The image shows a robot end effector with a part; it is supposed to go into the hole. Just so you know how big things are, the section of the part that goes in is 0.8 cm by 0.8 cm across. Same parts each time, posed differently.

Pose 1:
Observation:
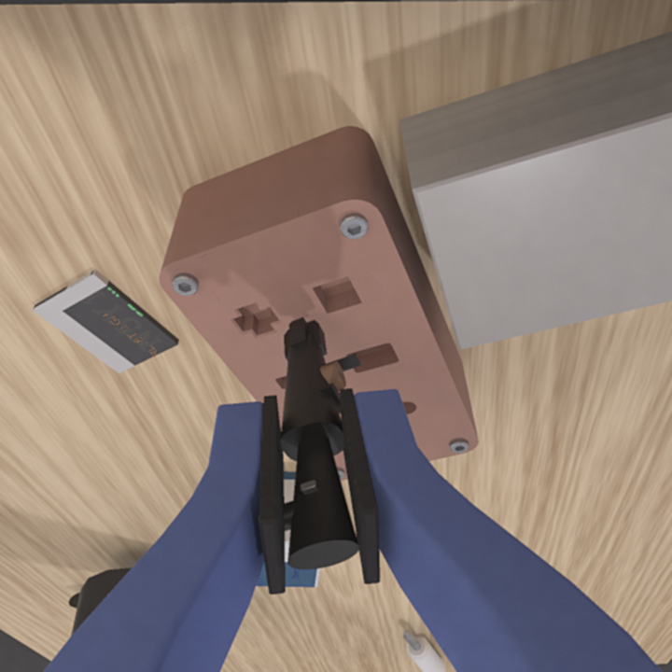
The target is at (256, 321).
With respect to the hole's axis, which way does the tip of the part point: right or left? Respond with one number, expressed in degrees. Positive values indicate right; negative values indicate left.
-4

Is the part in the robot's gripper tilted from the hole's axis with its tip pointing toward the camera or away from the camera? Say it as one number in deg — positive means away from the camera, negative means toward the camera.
+5

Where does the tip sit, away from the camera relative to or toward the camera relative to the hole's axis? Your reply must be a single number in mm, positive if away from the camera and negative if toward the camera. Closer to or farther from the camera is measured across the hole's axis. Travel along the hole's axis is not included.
-3.2

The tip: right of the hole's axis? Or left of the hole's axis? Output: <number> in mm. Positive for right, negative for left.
+10.3

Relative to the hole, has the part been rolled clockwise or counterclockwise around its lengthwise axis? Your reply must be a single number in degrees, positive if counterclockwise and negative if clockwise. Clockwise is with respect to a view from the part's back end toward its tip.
-1
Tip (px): (303, 328)
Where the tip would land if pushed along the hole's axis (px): (304, 314)

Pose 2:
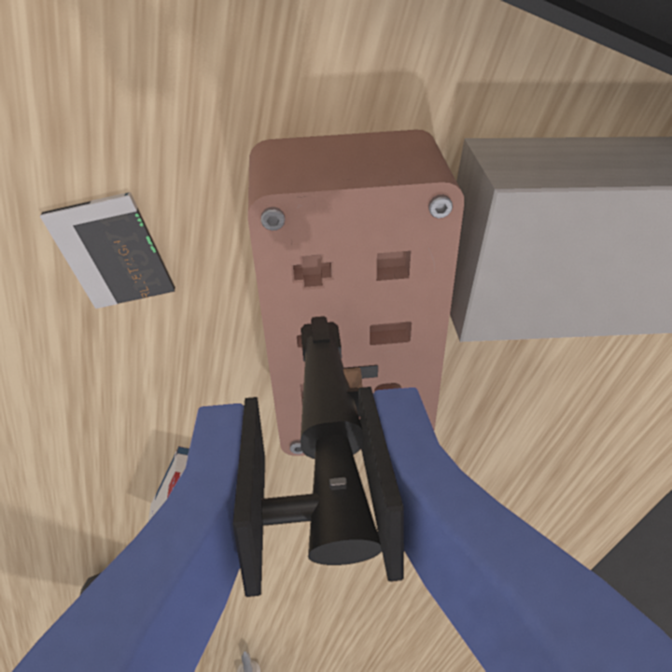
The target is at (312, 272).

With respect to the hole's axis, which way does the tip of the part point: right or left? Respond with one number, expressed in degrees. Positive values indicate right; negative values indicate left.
0

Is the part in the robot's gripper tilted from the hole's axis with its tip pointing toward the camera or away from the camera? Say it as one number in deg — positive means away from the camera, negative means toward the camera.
0

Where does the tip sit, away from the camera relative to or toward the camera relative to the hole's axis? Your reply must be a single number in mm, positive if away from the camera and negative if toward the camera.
0.0

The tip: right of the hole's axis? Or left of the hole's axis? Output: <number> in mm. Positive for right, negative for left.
0.0

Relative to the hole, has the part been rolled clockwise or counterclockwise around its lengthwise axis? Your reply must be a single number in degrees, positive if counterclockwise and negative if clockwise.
0
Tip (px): (319, 327)
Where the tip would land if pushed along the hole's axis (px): (312, 272)
